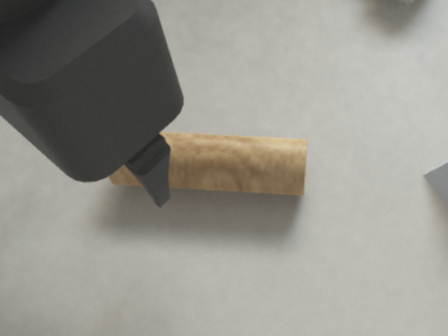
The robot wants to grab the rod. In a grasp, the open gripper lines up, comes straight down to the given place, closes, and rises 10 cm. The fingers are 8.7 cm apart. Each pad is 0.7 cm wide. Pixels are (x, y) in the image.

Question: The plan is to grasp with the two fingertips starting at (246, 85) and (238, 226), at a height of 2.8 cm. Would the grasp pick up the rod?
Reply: No
